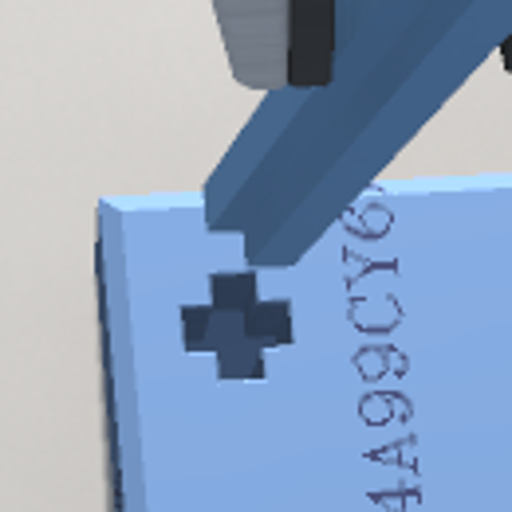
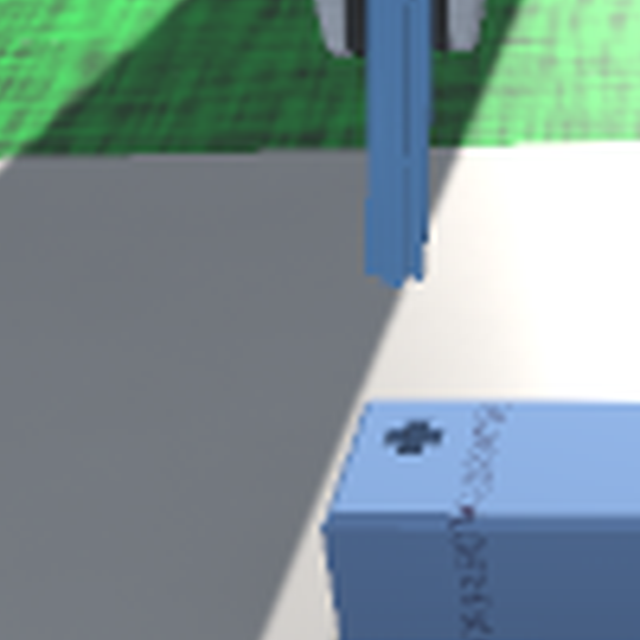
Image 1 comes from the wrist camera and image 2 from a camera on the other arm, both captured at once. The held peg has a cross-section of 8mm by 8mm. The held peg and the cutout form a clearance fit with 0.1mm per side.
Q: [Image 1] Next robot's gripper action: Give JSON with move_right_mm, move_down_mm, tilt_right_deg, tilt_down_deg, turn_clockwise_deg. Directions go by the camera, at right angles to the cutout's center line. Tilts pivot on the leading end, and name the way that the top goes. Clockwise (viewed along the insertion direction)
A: {"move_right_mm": 0.1, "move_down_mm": 2.2, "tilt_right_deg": -7, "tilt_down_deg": 0, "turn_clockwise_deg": 0}
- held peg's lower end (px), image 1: [264, 208]
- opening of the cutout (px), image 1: [237, 326]
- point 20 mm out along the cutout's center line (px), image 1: [258, 263]
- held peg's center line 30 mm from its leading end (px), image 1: [383, 60]
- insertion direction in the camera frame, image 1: [-0.12, 0.12, 0.99]
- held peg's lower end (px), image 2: [396, 271]
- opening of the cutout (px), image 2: [413, 436]
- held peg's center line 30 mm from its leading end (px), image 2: [399, 76]
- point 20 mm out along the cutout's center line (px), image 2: [398, 318]
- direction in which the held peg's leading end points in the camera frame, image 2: [-0.08, 0.83, 0.55]
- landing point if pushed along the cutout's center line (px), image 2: [416, 428]
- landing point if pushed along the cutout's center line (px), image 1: [235, 299]
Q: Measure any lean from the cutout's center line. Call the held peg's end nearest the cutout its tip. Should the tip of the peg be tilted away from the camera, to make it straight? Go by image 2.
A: No
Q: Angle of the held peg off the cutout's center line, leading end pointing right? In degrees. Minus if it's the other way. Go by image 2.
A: -7
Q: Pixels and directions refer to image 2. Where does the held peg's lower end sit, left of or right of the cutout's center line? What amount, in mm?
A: right, 1 mm
